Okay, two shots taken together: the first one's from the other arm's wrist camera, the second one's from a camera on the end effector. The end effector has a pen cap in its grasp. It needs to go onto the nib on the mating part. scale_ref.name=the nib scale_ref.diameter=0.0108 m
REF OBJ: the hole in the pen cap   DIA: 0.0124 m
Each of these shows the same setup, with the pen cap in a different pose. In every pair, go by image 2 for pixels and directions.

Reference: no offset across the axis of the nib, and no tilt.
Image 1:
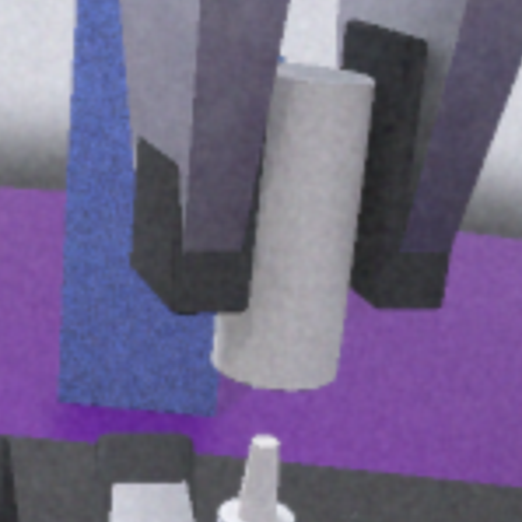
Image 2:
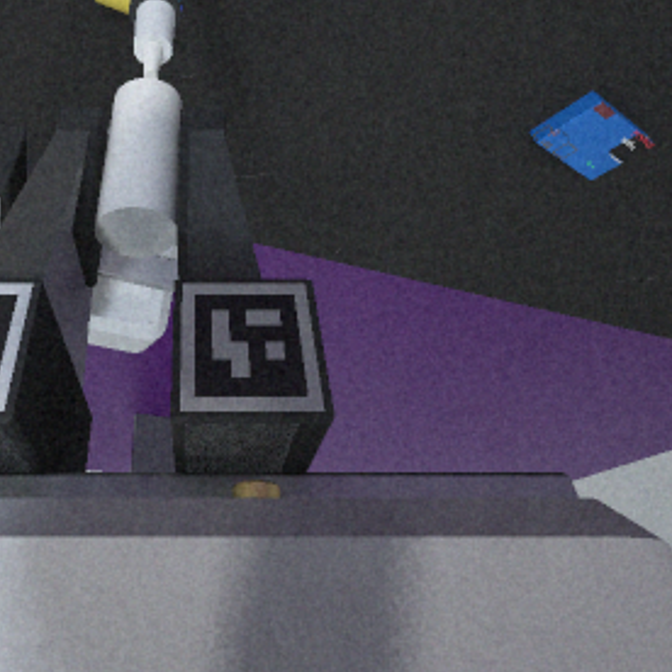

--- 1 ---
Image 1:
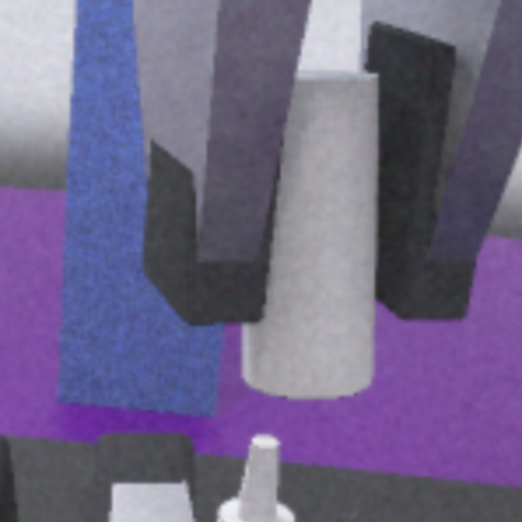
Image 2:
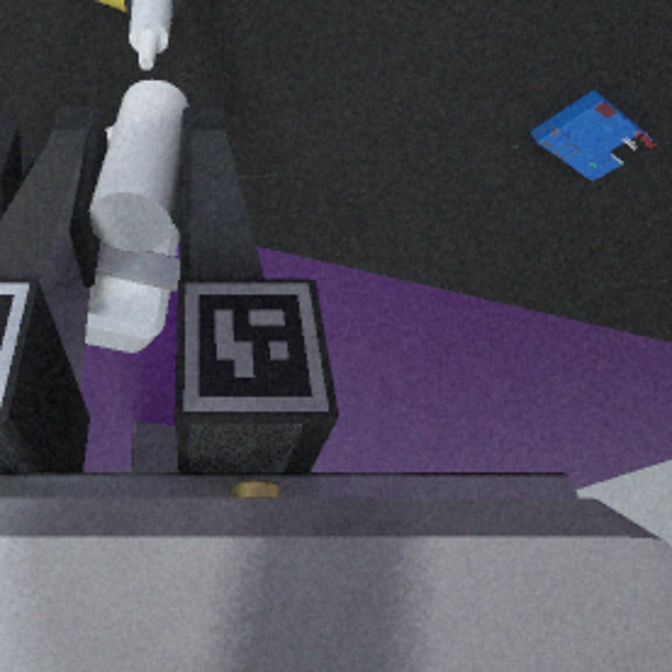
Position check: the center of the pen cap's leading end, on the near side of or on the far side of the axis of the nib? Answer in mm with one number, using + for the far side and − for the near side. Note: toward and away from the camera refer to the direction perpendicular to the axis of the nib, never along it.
4.3

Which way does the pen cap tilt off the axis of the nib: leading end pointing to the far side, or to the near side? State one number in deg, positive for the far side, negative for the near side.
5
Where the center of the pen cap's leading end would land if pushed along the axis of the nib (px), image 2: [157, 79]
